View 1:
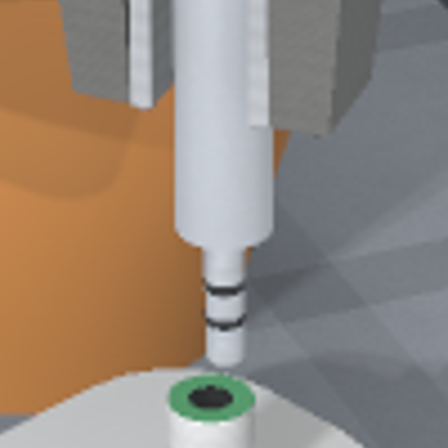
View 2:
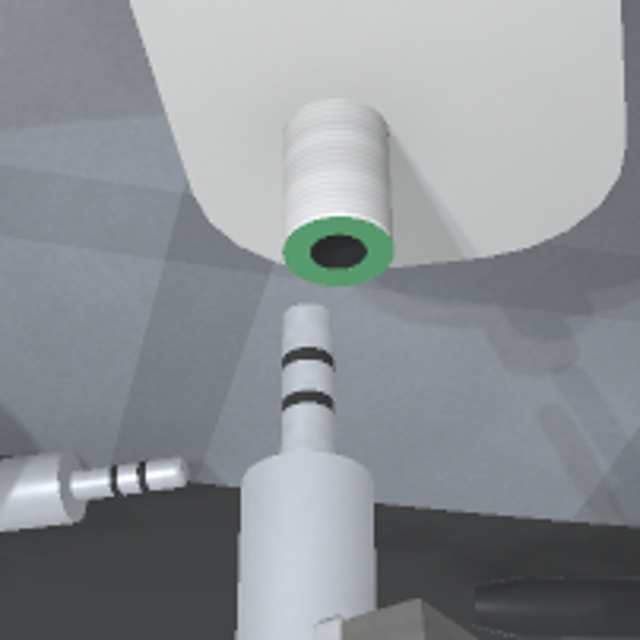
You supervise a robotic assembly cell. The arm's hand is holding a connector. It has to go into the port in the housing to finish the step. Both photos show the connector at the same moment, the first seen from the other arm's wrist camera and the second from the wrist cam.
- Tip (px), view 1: (224, 359)
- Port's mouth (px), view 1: (210, 398)
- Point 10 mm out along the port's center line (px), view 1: (210, 305)
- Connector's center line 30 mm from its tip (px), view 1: (223, 62)
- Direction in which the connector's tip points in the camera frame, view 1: [0.03, 0.85, 0.53]
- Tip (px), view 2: (308, 312)
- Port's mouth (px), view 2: (338, 252)
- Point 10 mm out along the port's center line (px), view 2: (340, 367)
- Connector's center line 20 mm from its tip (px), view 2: (306, 566)
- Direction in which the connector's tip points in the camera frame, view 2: [0.04, -0.70, 0.71]
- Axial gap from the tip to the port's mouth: 5 mm
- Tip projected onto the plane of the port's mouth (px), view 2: (307, 252)
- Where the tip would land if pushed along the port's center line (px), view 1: (224, 409)
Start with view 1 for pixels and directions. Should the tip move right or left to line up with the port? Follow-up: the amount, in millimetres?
Left, 1 mm
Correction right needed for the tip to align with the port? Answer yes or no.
No
